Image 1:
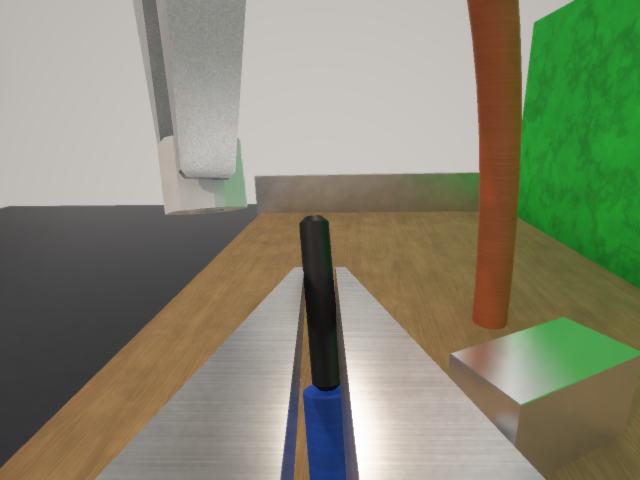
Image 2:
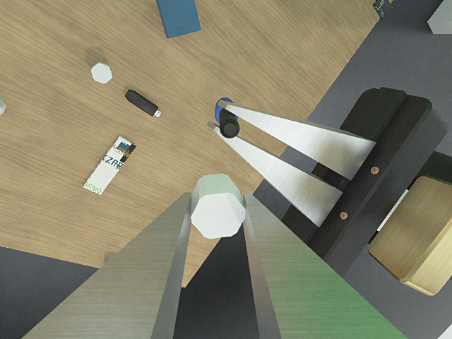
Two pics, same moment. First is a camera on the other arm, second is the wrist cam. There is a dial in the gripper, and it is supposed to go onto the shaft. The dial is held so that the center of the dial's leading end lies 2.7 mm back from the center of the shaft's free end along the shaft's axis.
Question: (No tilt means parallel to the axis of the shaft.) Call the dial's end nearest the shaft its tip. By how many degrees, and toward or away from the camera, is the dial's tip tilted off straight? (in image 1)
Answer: 6 degrees, away from the camera.

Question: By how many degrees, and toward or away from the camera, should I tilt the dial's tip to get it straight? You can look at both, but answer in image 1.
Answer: 6 degrees, toward the camera.

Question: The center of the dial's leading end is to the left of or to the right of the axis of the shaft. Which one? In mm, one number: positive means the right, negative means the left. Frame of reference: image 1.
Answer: -29

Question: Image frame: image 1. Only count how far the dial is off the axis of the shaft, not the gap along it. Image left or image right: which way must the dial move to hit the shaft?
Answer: Image right

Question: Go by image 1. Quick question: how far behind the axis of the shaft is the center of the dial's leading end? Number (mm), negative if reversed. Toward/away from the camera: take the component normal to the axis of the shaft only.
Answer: -4

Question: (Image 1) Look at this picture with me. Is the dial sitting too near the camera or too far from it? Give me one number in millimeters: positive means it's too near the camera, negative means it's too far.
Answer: +4 mm

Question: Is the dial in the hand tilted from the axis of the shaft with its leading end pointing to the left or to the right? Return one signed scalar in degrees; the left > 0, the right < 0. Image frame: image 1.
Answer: -2

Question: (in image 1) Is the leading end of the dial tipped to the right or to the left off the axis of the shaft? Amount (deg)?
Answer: 2° right
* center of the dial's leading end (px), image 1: [207, 211]
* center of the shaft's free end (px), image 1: [313, 216]
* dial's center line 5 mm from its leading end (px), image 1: [205, 192]
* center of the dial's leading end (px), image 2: [215, 194]
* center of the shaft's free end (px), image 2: [229, 129]
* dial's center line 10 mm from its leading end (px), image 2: [217, 205]
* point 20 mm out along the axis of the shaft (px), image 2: [232, 139]
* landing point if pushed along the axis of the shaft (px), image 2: [215, 191]
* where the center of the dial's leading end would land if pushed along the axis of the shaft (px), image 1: [207, 221]
